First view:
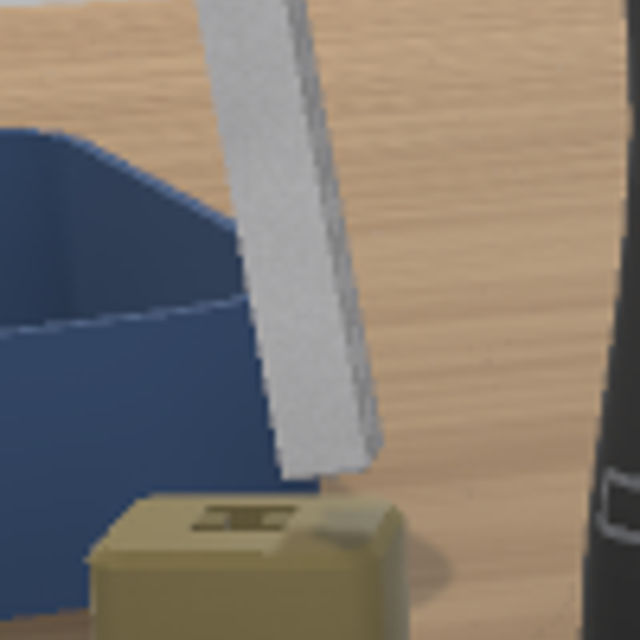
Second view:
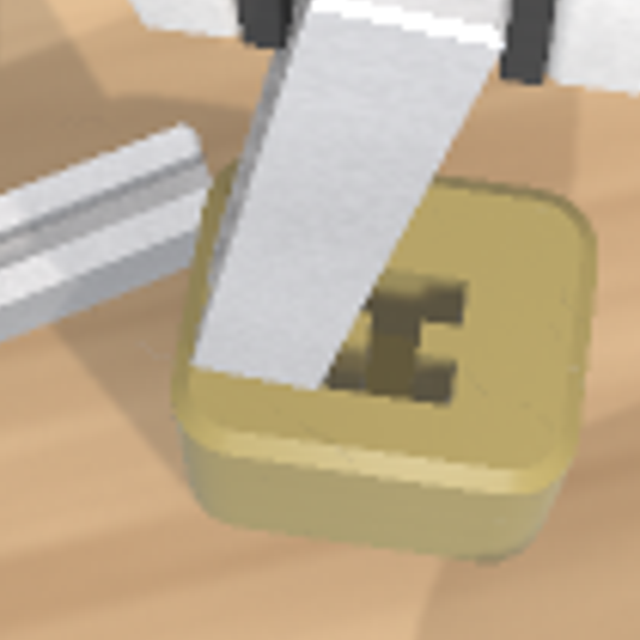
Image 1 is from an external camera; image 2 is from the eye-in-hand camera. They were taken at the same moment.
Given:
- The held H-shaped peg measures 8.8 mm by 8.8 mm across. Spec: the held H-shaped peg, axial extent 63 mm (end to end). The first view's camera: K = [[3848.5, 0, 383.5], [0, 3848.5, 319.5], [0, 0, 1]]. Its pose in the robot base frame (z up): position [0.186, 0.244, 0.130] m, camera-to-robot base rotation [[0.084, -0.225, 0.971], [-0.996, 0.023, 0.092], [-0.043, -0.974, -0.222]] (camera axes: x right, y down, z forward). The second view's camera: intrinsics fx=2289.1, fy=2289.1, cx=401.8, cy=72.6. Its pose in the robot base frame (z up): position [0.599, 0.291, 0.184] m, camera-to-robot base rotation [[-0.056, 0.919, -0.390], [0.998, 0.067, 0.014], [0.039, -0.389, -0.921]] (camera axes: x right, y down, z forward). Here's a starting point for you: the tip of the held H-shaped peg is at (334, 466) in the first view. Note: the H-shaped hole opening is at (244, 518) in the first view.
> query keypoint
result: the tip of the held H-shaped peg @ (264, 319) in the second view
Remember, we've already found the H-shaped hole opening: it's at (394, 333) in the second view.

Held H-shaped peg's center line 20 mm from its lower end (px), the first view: (299, 271)
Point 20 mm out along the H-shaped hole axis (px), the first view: (234, 323)
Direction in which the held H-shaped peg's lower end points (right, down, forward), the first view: [0.17, 0.96, 0.20]
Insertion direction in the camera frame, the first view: [0.04, 0.97, 0.22]
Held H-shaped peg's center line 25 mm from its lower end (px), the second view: (311, 204)
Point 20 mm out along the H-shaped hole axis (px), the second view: (406, 243)
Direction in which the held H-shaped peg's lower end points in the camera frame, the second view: [-0.17, 0.37, 0.91]
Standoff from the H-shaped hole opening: 5 mm
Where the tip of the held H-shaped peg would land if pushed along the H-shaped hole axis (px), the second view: (265, 339)
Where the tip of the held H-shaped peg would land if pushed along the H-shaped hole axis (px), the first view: (337, 514)

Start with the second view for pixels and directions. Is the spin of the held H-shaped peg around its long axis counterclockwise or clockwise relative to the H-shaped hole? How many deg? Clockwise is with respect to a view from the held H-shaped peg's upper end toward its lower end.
Clockwise, 1°

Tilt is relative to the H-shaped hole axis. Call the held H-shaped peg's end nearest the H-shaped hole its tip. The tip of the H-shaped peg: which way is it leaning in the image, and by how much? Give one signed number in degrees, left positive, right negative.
7°

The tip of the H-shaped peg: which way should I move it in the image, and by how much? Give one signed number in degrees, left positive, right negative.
-7°

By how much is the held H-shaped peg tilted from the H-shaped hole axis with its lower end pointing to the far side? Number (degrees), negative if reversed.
1

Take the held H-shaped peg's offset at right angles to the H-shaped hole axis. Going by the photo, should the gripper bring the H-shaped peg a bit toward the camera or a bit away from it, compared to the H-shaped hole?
A bit away from the camera, 1 mm.

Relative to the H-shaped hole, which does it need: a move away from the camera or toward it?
away

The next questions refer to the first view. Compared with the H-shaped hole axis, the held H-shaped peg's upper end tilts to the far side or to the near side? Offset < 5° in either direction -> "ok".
ok
